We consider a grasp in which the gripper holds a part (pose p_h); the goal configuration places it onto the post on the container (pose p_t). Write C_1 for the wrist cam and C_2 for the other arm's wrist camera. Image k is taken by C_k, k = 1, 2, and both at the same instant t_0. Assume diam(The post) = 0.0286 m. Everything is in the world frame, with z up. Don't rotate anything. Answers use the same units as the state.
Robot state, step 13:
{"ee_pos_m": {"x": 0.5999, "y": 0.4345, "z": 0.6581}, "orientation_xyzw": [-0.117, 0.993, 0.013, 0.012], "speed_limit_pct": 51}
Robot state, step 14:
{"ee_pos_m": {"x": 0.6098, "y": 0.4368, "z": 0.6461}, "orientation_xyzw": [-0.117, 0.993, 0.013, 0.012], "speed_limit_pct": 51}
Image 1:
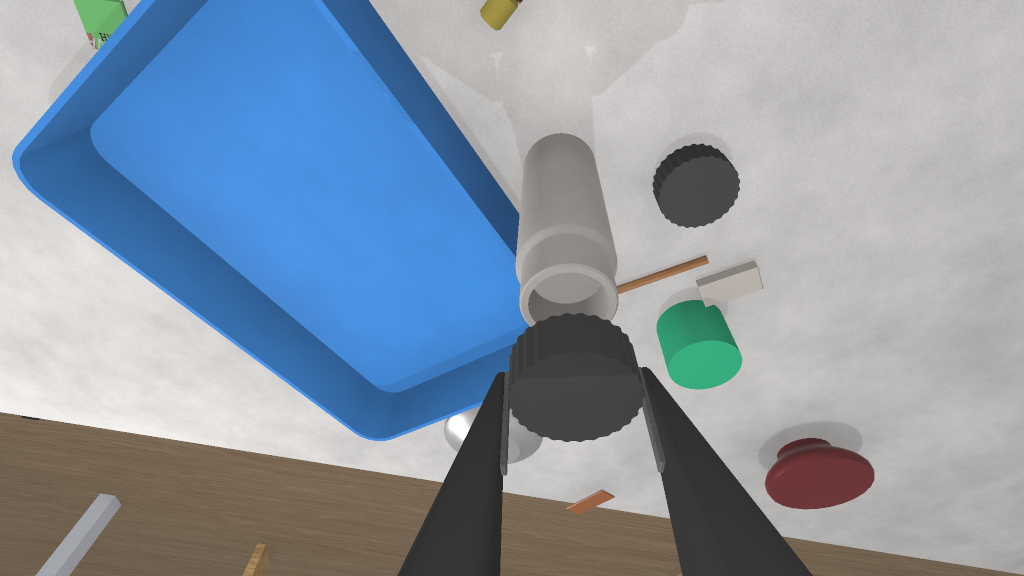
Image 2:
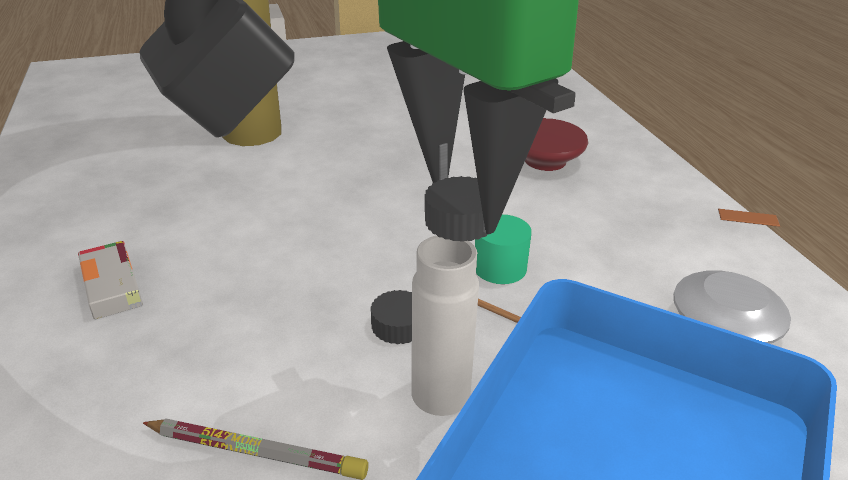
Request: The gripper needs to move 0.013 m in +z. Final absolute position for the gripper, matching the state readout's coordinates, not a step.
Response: {"x": 0.6098, "y": 0.4368, "z": 0.6591}
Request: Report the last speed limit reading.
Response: 51%
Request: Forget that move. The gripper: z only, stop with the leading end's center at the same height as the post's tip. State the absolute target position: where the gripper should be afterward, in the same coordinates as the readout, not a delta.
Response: {"x": 0.6098, "y": 0.4368, "z": 0.6315}
